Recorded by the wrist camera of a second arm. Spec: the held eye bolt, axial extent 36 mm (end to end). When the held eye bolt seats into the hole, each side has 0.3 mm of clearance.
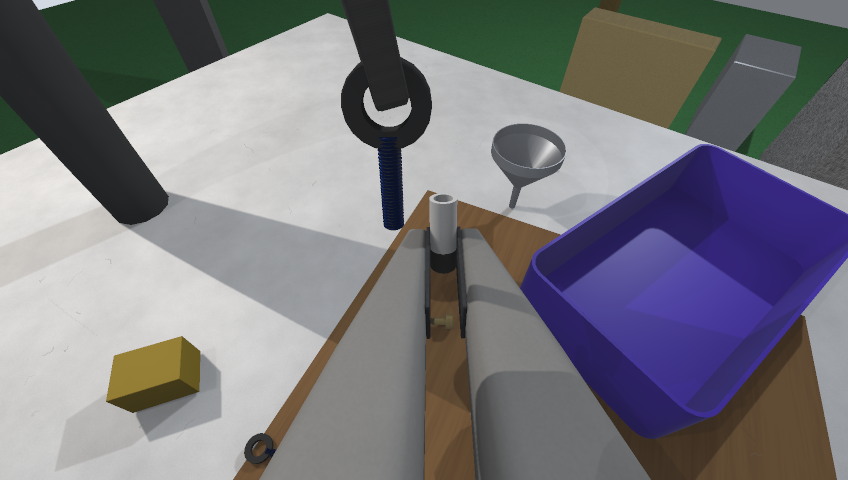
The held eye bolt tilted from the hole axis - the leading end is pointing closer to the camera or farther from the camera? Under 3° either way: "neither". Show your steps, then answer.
If it were straight, the held eye bolt would be seen about 64° from end-on
It's seen about 55° from end-on
Its back end leans 64 - 55 = 9° closer to the camera, so its leading end points farther from the camera
Answer: farther

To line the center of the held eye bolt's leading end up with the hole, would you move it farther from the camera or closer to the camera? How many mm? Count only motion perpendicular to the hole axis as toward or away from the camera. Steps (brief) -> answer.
Leading end at (393, 224), hole at (443, 198)
Gap along the axis ≈ 2.3 mm
Pushed straight in, it lands at (394, 233)
Its miss has a component of 33.2 px closer to the camera
Scale that way ≈ 1.61 px/mm
Offset = 33.2 / 1.61 = 20.6 mm
Answer: farther, 20.6 mm

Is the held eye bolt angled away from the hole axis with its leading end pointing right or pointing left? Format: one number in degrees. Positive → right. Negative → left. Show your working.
Leading end at (393, 224)
20 mm back along its center line: (389, 144)
If it were straight, that would be at (387, 139)
The difference has a component of 2.4 px right
At about 4.84 px/mm, that's 2.4 / 4.84 = 0.5 mm
Its back end leans asin(0.5 / 20) = 1° that way, so its leading end points left
Answer: -1
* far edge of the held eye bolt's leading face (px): (394, 219)
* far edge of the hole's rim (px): (442, 194)
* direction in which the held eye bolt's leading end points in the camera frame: [0.00, 0.80, 0.60]
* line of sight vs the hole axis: 67°
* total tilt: 8°
